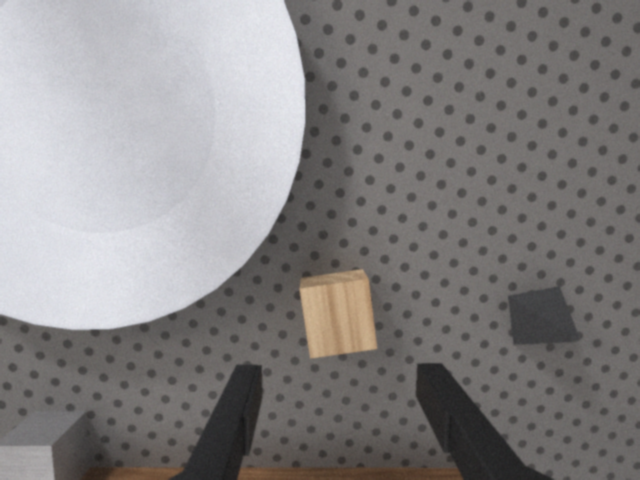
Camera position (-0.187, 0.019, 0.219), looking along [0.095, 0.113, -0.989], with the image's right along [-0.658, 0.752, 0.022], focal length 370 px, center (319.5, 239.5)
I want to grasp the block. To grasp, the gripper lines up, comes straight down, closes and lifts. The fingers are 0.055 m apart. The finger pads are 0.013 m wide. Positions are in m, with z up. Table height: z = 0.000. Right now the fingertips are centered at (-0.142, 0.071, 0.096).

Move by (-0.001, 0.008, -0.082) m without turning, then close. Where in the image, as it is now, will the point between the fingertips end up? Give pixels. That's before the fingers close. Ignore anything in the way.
(340, 314)

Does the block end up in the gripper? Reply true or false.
true

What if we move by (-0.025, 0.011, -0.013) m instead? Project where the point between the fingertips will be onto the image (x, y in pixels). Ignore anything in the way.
(400, 333)

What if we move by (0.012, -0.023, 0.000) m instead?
(268, 365)

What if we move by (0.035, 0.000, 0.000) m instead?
(275, 448)

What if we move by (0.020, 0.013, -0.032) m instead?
(326, 393)

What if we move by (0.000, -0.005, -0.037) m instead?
(325, 330)

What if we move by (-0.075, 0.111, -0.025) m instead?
(636, 381)

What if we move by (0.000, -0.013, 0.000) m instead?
(312, 358)
